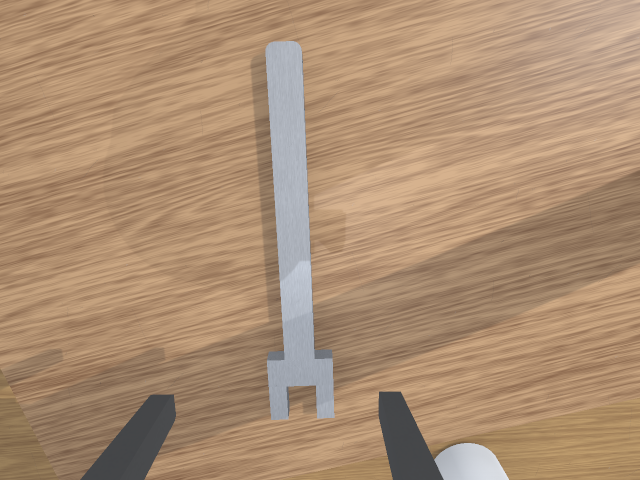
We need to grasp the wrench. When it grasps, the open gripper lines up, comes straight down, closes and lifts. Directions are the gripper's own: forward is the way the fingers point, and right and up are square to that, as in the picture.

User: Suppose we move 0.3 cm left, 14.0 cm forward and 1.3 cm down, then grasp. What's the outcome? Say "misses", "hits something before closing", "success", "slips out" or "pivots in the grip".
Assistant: success

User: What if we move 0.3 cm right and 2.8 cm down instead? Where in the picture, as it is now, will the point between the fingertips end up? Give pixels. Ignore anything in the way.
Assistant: (289, 478)
